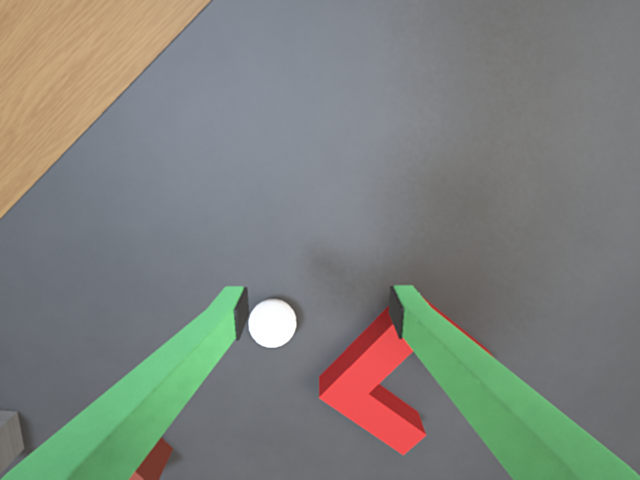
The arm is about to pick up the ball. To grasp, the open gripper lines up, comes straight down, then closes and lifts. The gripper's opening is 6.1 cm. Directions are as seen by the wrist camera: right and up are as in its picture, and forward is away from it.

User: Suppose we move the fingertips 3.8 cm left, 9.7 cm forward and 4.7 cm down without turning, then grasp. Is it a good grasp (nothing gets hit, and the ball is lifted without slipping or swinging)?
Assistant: No

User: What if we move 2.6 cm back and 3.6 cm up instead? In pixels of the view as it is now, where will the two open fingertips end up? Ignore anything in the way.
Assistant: (233, 212) and (403, 211)

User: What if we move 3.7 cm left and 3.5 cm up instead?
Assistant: (163, 220) and (304, 219)

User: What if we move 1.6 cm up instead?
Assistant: (248, 263) and (389, 262)

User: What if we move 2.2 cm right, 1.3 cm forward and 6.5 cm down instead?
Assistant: (301, 434) and (430, 433)

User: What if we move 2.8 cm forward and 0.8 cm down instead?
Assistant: (259, 305) and (378, 304)

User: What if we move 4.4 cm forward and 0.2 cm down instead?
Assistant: (264, 290) and (373, 289)

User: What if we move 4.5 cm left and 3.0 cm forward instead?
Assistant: (173, 290) and (291, 289)

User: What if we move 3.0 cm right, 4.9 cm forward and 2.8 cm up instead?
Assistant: (319, 236) and (425, 235)
